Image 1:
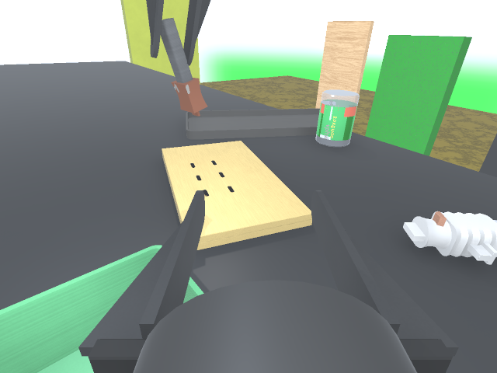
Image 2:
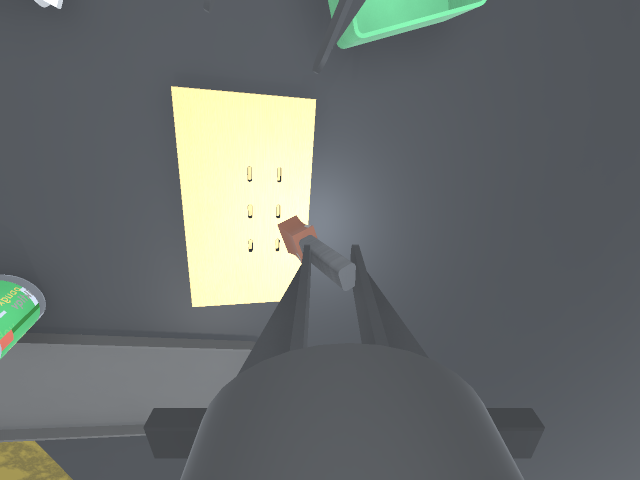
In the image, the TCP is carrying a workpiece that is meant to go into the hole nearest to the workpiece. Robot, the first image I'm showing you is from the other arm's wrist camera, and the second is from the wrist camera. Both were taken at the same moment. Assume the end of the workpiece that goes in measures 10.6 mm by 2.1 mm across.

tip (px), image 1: (196, 115)
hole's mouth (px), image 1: (198, 177)
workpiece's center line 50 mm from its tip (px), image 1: (175, 52)
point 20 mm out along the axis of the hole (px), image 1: (197, 158)
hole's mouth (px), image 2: (278, 211)
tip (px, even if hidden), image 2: (288, 231)
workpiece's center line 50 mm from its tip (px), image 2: (326, 260)
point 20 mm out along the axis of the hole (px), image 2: (281, 219)
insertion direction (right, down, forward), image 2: [-0.23, -0.38, 0.89]
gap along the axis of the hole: 62.7 mm
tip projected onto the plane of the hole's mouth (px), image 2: (278, 204)
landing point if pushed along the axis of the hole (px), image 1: (200, 180)
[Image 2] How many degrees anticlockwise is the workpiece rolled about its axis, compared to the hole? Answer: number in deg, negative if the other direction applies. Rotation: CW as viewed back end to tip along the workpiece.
22
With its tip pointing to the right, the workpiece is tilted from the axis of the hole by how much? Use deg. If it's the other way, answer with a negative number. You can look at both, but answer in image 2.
-15
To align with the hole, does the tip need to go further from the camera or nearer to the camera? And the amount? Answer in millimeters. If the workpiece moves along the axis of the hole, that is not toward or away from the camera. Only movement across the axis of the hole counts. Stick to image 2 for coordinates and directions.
further, 6.2 mm
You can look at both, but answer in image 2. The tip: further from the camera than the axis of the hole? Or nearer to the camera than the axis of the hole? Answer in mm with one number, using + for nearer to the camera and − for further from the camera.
6.2
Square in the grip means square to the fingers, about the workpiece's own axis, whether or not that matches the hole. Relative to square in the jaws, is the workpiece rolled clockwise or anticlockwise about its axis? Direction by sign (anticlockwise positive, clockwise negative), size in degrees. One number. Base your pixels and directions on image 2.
18
